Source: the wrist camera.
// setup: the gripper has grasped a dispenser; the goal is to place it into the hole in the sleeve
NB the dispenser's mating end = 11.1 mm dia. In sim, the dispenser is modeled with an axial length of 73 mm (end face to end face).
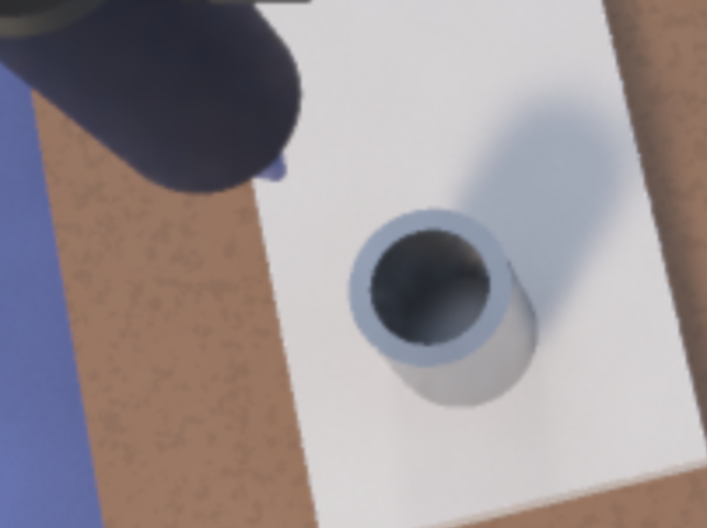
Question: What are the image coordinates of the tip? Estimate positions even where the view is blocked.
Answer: [275, 170]

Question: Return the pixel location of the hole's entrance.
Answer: [429, 287]

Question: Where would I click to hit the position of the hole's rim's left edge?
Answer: [370, 287]

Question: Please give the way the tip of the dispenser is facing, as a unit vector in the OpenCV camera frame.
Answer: [0.00, 0.20, 0.98]

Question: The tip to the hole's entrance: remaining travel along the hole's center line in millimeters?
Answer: 80 mm

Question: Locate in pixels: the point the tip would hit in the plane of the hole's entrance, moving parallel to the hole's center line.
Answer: [419, 349]

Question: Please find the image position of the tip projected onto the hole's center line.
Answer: [291, 88]

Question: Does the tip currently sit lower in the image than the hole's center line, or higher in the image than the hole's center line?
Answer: lower

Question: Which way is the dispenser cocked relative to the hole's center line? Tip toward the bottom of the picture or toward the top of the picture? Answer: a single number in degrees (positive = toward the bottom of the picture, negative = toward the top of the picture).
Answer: -3.3

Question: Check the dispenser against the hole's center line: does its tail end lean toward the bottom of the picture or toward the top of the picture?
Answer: down

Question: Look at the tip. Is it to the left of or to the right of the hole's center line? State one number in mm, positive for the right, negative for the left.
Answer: -1

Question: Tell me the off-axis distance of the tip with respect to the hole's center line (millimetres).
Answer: 8 mm
